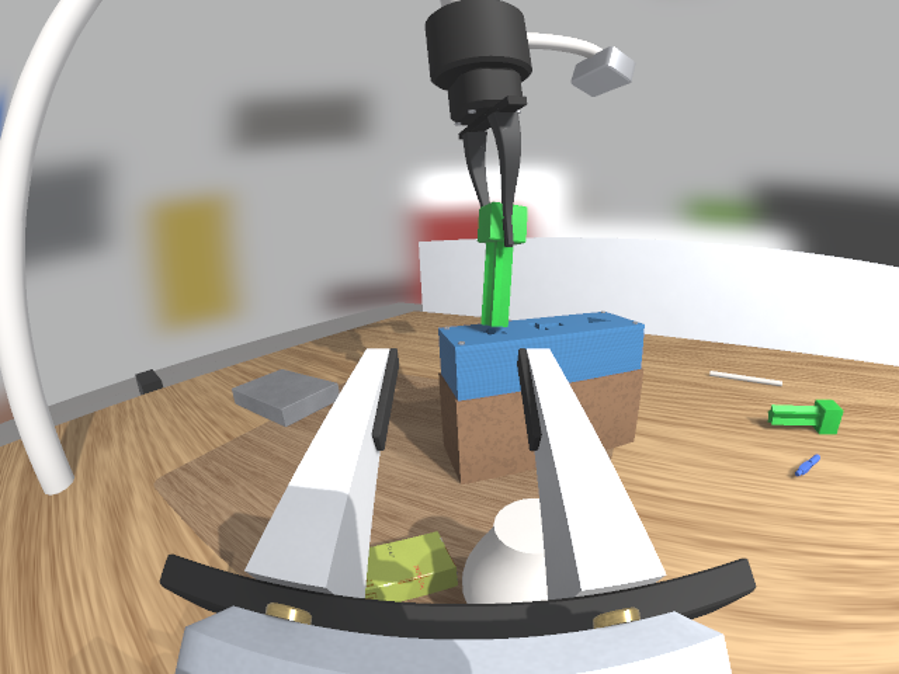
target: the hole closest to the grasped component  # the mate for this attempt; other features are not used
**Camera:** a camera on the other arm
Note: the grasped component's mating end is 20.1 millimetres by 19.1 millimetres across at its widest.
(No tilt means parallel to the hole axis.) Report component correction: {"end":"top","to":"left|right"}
{"end":"top","to":"left"}

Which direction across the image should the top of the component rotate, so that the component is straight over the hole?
Left

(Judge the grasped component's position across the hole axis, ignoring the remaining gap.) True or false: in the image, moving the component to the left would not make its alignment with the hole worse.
True

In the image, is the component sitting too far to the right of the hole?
Yes

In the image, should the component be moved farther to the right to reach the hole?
No

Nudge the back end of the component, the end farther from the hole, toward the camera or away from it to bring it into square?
Toward the camera

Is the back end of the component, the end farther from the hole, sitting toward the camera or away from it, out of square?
Away from it
